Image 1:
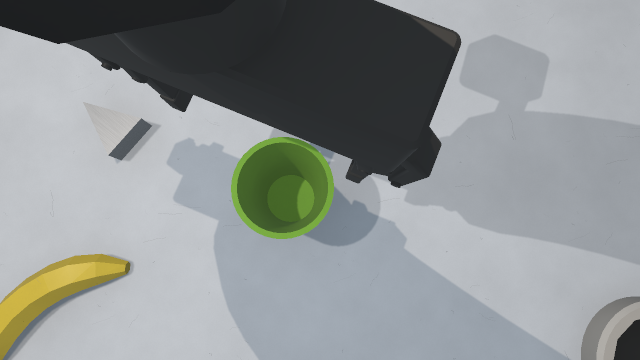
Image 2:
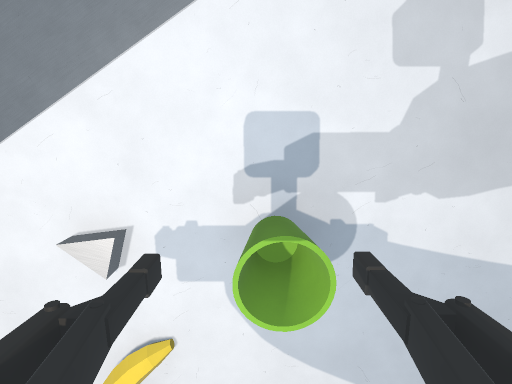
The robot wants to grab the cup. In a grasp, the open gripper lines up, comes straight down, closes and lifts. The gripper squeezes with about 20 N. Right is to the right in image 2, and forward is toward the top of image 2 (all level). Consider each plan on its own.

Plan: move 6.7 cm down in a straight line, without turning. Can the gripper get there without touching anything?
Yes

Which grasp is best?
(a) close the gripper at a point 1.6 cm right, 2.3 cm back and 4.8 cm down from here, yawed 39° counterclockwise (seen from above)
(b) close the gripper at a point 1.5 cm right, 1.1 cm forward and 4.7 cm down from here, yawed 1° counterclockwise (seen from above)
(a)

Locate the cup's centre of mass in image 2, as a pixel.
(279, 258)

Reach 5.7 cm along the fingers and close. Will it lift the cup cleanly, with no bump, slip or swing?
No

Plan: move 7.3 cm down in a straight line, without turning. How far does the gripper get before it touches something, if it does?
All the way

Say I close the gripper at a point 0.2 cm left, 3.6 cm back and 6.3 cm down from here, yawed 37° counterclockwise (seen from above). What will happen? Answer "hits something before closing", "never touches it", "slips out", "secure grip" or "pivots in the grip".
hits something before closing

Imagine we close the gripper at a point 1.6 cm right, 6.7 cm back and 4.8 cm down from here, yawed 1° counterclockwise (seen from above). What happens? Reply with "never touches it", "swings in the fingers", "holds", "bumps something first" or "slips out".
never touches it

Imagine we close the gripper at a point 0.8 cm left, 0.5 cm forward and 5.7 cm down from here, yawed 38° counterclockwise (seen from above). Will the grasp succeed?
No.

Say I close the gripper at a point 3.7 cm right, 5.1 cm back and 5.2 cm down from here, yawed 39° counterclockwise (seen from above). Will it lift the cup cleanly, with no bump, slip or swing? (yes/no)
no
